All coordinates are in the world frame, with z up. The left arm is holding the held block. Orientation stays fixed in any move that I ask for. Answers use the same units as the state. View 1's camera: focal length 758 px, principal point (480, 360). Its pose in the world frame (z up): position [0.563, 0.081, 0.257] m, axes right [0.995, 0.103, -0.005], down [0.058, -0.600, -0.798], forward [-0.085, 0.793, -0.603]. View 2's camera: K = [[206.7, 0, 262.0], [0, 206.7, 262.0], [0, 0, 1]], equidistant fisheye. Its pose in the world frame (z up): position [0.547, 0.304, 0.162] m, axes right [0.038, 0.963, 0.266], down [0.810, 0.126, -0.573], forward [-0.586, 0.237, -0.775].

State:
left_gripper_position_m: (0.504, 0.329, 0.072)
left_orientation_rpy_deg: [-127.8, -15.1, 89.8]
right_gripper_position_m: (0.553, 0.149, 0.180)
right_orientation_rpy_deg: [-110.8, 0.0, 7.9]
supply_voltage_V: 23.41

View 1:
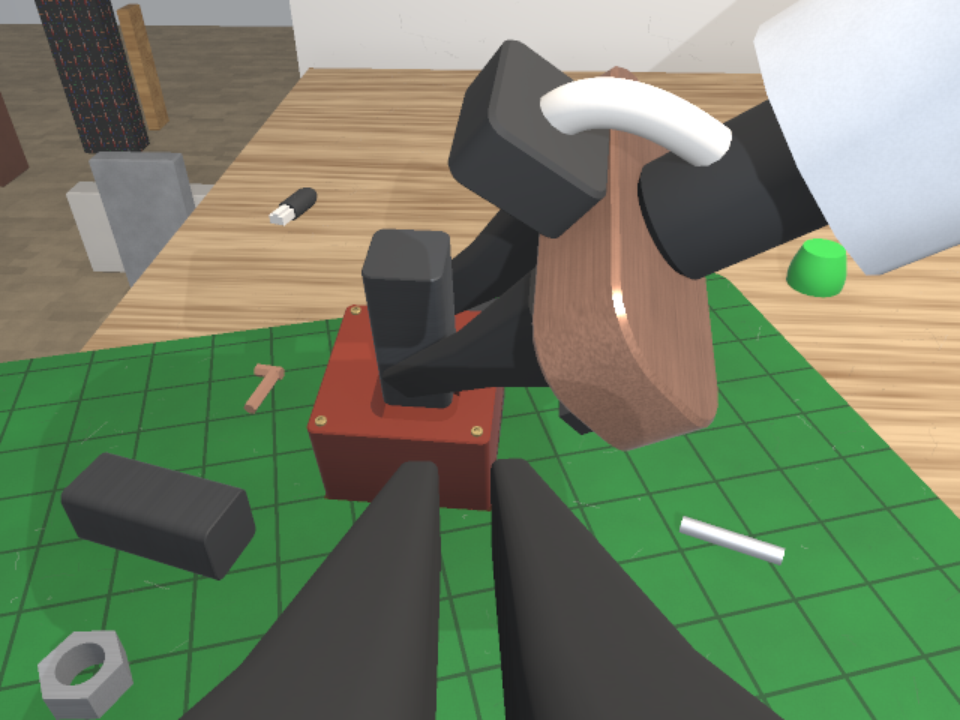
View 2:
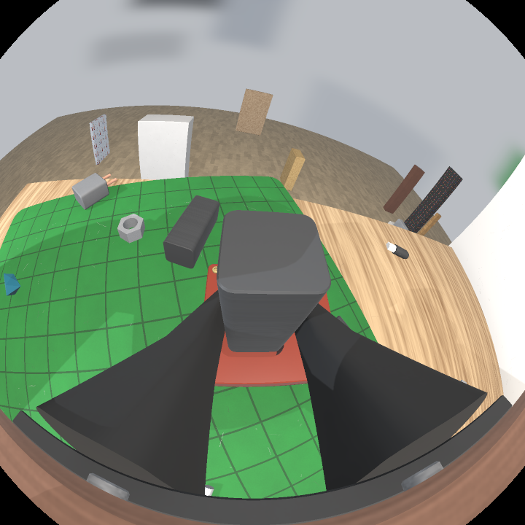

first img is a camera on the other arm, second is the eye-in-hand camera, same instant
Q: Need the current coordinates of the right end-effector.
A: (0.553, 0.149, 0.180)

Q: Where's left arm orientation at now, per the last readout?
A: [-127.8, -15.1, 89.8]

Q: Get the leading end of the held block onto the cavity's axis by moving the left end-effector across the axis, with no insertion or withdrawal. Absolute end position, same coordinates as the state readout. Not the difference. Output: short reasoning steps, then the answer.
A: Now at (0.504, 0.329, 0.072)
Move by (-0.001, -0.002, 0.000)
x: 0.504 - 0.001 = 0.503
y: 0.329 - 0.002 = 0.327
z: 0.072 + 0.000 = 0.072
Answer: (0.503, 0.327, 0.072)

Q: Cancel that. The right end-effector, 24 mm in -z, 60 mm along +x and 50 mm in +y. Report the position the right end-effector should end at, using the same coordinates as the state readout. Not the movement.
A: (0.613, 0.199, 0.156)
